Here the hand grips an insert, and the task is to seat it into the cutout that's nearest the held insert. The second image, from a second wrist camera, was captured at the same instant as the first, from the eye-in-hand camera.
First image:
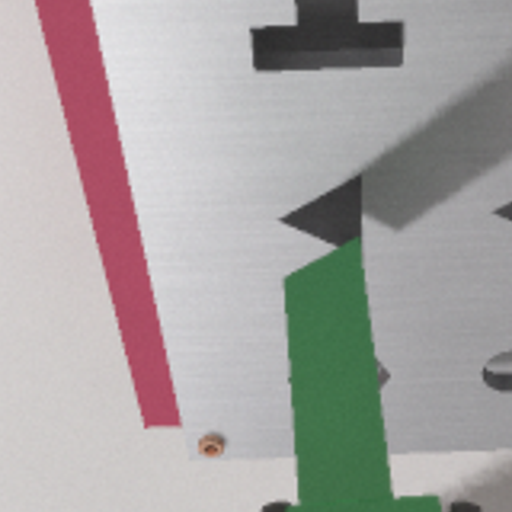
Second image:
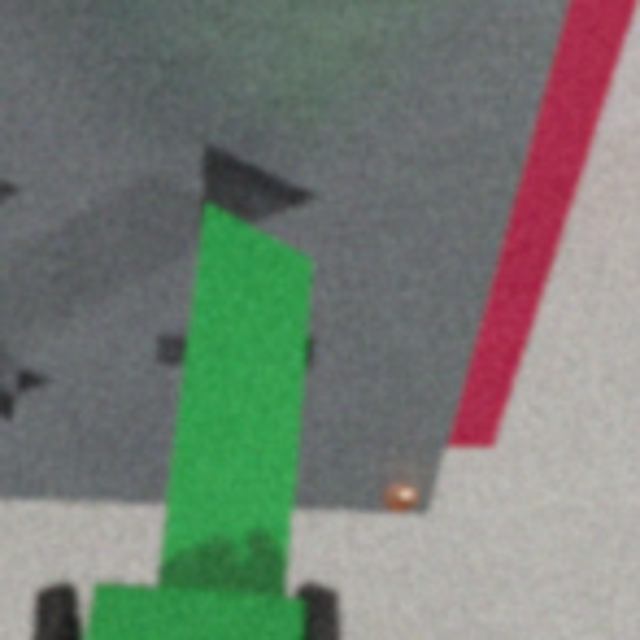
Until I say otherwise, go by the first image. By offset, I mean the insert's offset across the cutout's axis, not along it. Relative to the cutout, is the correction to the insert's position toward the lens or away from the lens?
Toward the lens
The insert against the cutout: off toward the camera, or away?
away
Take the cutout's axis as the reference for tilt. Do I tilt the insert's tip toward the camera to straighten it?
No.
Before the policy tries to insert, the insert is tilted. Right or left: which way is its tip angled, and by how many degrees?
Left, 3 degrees
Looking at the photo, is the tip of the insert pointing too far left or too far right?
It's pointing too far left.
